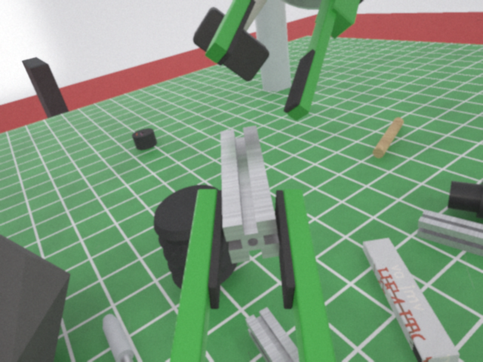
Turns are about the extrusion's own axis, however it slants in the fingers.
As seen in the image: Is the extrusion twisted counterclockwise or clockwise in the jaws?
Counterclockwise
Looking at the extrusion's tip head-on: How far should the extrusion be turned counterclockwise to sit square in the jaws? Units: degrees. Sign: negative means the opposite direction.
8.9
